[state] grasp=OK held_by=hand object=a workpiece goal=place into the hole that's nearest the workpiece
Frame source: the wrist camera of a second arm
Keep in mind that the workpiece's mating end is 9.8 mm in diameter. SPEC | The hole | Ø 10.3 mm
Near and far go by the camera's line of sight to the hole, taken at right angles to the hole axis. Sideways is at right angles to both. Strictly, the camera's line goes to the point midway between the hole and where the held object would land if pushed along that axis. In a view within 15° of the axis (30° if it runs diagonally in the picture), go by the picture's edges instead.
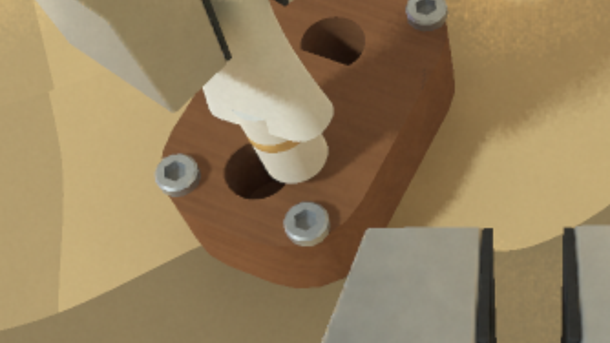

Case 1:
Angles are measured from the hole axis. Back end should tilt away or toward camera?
toward
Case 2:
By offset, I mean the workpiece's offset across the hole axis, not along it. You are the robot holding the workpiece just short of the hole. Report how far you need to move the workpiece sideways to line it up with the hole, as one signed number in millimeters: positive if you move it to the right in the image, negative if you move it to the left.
-6.1 mm
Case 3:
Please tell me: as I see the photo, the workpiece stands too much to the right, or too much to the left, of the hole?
Too much to the right
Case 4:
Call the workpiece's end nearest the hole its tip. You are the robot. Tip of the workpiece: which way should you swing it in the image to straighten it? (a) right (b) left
b
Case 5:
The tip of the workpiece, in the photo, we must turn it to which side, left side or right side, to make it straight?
left
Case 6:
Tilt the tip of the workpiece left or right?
Left
